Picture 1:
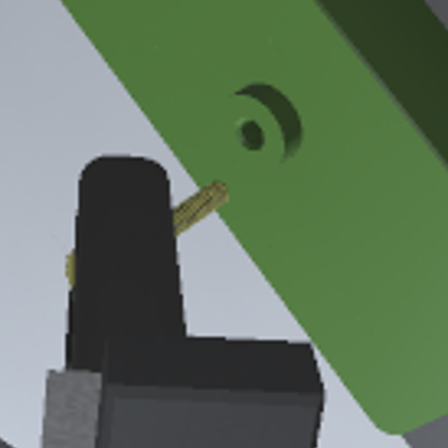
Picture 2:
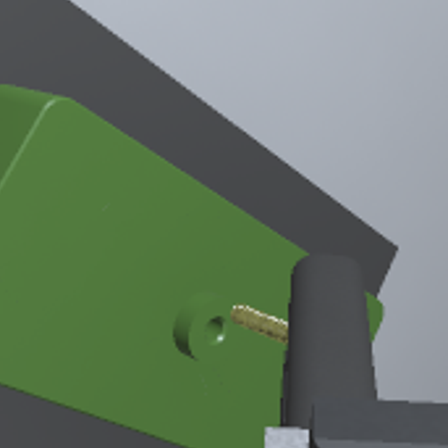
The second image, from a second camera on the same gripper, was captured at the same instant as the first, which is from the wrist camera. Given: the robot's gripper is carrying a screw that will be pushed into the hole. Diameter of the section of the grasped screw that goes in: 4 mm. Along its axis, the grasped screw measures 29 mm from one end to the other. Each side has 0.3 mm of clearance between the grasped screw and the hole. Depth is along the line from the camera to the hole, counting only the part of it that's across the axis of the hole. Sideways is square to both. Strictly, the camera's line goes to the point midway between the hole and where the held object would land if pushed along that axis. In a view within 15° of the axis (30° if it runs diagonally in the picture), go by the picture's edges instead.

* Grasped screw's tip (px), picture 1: (220, 191)
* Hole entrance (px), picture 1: (249, 134)
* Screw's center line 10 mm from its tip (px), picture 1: (178, 219)
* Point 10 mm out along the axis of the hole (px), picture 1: (210, 159)
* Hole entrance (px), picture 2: (215, 330)
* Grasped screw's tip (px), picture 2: (237, 313)
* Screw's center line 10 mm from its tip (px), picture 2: (272, 327)
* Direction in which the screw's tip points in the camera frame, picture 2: [-0.75, -0.16, 0.64]
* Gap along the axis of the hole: 8.3 mm
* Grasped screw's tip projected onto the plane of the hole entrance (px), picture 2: (211, 302)
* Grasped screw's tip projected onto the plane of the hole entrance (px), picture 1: (252, 169)

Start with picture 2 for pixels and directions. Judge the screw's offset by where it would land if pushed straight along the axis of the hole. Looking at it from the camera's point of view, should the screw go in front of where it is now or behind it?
behind

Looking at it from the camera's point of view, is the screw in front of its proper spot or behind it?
front

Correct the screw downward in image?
Yes

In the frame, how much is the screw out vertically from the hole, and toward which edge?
4.8 mm, toward the top edge
